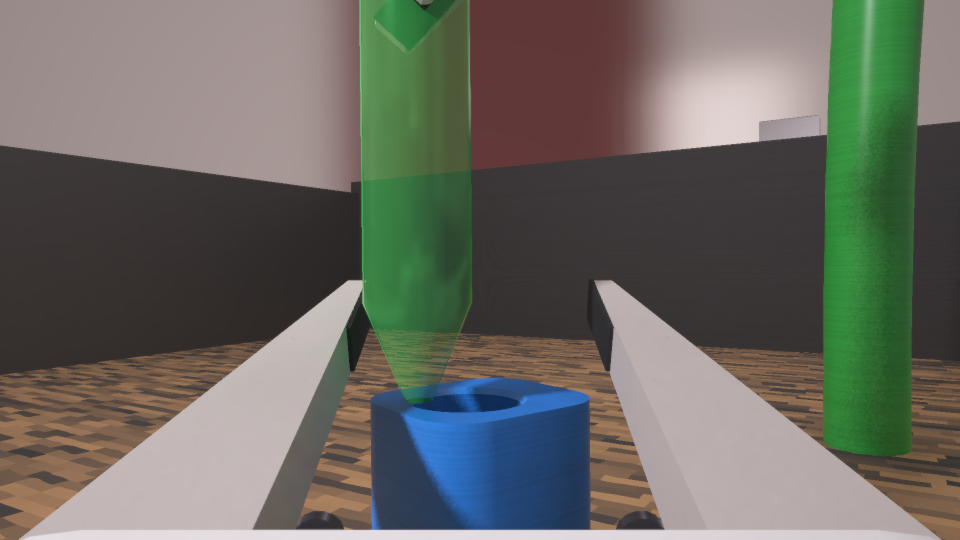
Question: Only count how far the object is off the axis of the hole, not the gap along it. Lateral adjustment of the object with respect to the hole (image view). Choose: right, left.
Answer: Right
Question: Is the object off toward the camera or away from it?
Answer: toward
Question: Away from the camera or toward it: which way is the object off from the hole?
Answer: toward
